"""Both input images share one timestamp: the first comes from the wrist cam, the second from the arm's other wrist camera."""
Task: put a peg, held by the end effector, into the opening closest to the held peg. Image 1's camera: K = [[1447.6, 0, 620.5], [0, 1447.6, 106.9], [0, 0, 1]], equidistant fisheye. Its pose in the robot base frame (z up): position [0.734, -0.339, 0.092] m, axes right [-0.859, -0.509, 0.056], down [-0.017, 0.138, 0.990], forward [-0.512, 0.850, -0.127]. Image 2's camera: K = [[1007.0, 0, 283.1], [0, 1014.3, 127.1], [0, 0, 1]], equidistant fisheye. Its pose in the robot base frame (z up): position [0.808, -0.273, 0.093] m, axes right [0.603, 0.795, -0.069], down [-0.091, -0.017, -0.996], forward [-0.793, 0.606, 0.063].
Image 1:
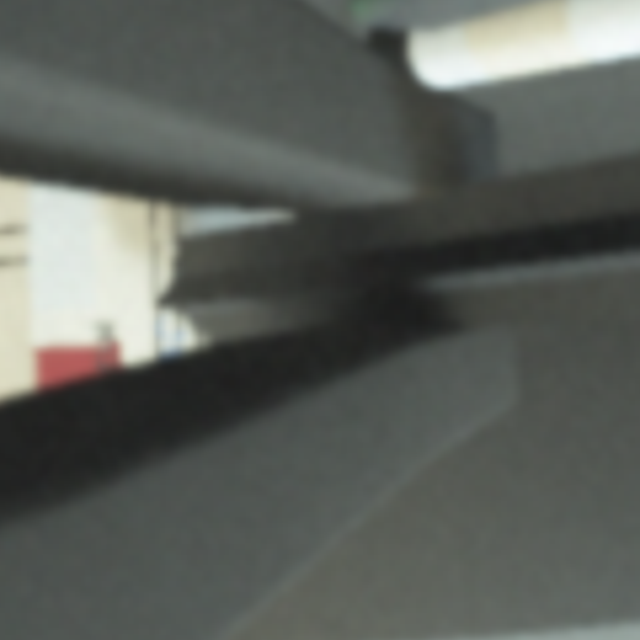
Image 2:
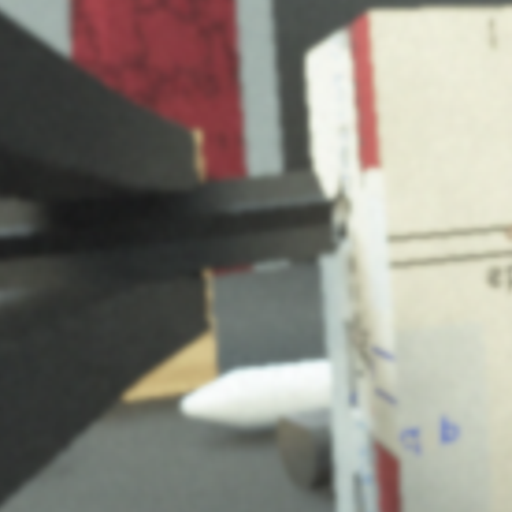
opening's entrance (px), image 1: (197, 287)
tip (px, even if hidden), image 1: (205, 286)
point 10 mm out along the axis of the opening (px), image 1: (256, 284)
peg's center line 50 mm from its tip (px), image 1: (518, 245)
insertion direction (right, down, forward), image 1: [-0.84, 0.12, 0.53]
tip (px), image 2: (325, 216)
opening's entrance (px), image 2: (341, 214)
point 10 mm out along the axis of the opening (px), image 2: (275, 219)
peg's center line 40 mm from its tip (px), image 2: (51, 246)
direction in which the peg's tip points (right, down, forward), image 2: [0.94, -0.08, 0.32]
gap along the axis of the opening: 2.7 mm
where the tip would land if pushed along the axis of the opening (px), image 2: (343, 214)
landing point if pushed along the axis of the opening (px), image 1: (189, 286)

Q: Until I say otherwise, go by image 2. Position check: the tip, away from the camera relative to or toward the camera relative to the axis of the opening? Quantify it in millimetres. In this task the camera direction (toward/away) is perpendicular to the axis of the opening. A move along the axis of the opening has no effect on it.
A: toward, 1.2 mm

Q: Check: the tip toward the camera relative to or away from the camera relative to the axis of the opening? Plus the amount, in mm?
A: toward, 1.2 mm

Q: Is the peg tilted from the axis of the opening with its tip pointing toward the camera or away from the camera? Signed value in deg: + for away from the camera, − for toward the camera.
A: 8

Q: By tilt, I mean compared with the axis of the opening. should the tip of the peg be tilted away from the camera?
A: no
